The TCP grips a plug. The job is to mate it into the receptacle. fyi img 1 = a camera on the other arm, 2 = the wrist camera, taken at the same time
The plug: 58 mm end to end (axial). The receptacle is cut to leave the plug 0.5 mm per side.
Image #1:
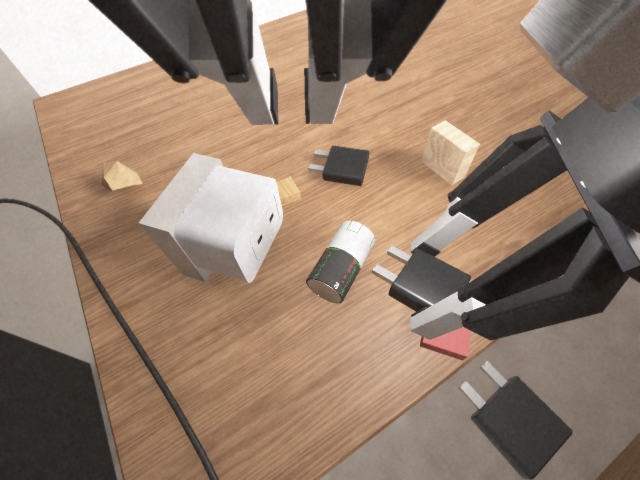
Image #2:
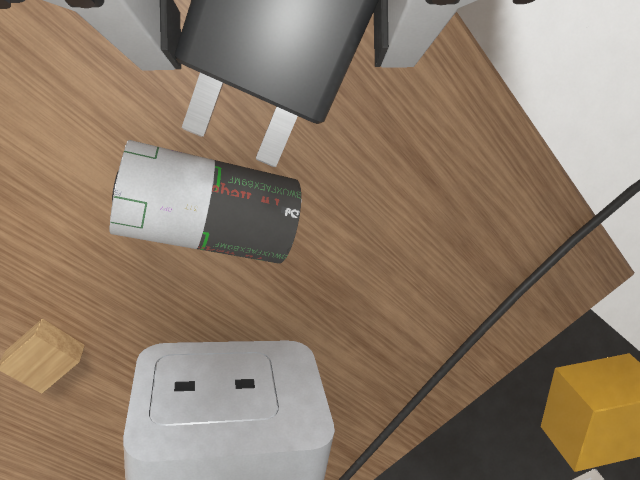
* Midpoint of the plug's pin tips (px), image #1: (381, 258)
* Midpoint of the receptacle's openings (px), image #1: (265, 228)
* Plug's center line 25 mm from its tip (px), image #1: (413, 276)
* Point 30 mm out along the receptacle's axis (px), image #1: (301, 237)
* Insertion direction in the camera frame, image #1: [-0.94, -0.25, 0.21]
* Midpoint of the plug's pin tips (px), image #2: (230, 147)
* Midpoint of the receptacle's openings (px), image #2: (215, 385)
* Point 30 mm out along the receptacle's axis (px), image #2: (219, 319)
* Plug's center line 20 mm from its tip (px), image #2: (255, 81)
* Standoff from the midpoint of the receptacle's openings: 92.0 mm
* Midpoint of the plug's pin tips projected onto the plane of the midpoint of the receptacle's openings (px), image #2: (215, 386)
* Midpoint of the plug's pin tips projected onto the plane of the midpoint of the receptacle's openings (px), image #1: (265, 227)
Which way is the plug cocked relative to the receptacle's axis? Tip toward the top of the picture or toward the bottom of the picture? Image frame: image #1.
Up
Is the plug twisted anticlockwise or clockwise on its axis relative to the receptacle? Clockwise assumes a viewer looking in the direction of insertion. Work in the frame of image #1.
Clockwise
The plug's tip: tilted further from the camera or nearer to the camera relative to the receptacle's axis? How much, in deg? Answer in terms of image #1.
9° further
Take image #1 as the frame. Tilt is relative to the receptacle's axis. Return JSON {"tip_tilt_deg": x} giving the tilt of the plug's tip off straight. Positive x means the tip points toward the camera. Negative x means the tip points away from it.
{"tip_tilt_deg": -9}
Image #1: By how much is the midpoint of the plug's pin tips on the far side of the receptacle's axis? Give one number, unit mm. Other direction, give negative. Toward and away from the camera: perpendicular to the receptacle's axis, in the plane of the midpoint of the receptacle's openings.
-0.9
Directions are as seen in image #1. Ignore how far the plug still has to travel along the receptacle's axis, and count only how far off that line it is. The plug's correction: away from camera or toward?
Away from the camera.
